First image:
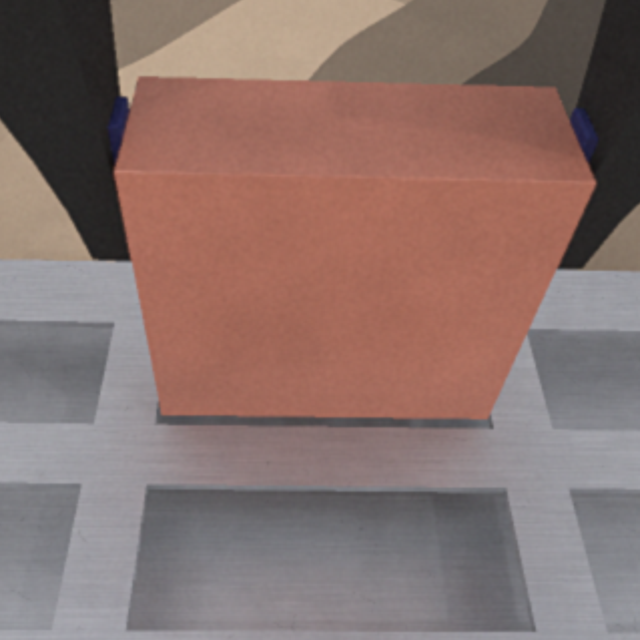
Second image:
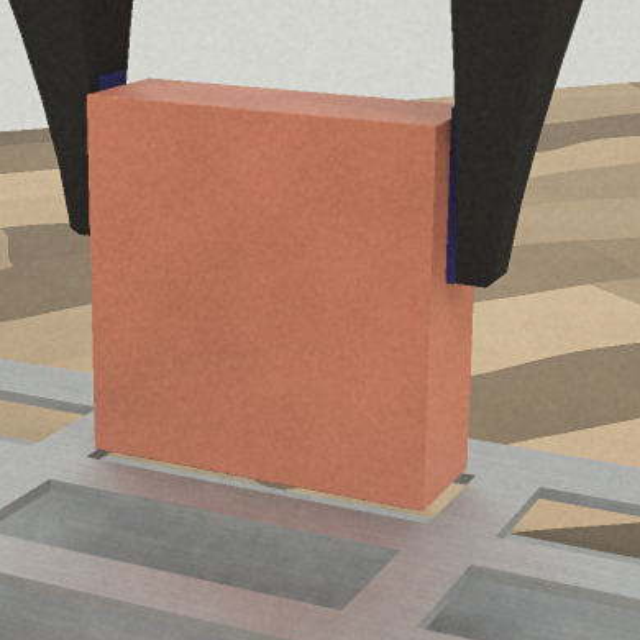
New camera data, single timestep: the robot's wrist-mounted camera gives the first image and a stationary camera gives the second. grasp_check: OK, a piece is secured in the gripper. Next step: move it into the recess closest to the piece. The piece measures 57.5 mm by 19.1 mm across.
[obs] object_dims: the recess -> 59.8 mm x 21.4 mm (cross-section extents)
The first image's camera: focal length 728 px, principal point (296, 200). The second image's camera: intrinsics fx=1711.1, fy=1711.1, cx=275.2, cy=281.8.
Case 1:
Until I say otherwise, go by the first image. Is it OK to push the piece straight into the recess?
Yes. It's lined up and straight, so guide it straight in.
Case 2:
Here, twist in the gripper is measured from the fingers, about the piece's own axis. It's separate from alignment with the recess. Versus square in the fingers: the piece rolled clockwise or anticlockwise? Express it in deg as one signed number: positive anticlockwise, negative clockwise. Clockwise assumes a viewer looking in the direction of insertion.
0
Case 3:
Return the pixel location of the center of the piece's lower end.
(324, 369)
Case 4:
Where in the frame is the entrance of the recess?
(323, 373)
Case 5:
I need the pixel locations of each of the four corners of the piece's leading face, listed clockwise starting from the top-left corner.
(173, 324), (469, 329), (487, 419), (161, 415)
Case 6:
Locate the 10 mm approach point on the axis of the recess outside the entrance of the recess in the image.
(327, 343)
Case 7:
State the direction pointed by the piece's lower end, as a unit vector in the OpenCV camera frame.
[-0.04, 0.70, 0.71]
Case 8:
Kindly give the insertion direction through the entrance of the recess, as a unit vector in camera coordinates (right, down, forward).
[-0.04, 0.70, 0.71]
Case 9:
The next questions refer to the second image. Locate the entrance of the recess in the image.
(278, 466)
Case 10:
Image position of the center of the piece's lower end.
(278, 459)
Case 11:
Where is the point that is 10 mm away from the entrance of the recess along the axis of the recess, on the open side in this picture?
(278, 407)
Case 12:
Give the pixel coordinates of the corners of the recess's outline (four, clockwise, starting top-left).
(85, 457), (150, 416), (475, 475), (427, 523)
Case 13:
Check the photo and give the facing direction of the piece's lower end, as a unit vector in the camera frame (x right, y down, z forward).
[-0.01, 0.96, 0.27]
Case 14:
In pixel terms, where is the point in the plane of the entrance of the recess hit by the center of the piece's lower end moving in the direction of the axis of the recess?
(278, 466)
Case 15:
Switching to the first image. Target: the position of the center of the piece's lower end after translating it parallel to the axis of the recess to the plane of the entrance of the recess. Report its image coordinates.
(323, 373)
